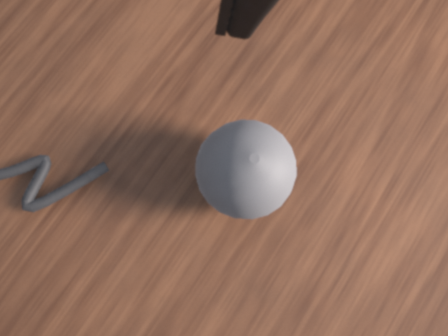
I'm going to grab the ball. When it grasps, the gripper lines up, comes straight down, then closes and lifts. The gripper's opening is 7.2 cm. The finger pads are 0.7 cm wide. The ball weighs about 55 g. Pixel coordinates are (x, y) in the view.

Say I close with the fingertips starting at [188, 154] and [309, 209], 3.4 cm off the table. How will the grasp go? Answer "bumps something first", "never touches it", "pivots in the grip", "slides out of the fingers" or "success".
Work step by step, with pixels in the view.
Way in: clear.
The fingers overlap it by 2.2 cm from their tips.
Width at the pads: 5.3 cm
Once gripped, the pads press on it about 15° from head-on.
Weight: about 55 g
Center of mass: [244, 169], 0.7 cm horizontally from the middle of where it's gripped
The pads can hold that.
Answer: success
